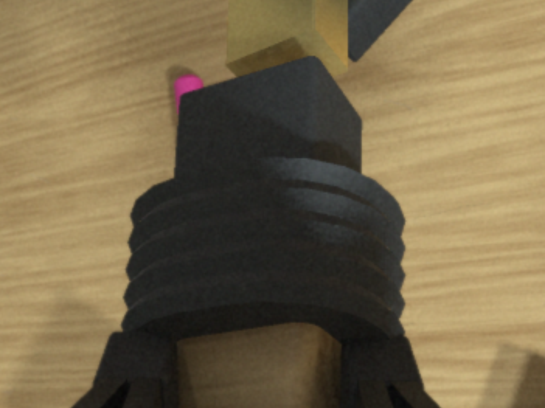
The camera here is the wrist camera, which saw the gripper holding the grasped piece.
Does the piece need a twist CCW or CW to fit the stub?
It needs a 4° twist CCW.
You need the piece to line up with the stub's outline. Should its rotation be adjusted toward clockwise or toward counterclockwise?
It should be adjusted toward counterclockwise.
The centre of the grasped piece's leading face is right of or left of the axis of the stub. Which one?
Left
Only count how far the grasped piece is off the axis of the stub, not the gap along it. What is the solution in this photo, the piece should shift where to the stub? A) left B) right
B
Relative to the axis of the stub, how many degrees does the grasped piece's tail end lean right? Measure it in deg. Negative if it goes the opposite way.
-1
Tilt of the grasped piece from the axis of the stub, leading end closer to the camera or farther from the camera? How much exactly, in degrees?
Closer, 1°
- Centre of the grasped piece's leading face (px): (272, 108)
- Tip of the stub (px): (287, 67)
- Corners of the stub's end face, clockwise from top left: (224, 64), (315, 28), (349, 70), (262, 102)
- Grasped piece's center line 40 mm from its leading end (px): (261, 355)
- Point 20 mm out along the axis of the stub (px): (285, 181)
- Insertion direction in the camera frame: [0.02, -0.96, 0.27]
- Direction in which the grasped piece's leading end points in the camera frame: [0.04, -0.97, 0.25]
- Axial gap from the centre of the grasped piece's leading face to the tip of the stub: 7 mm
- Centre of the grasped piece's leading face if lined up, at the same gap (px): (286, 108)
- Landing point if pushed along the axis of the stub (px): (273, 66)
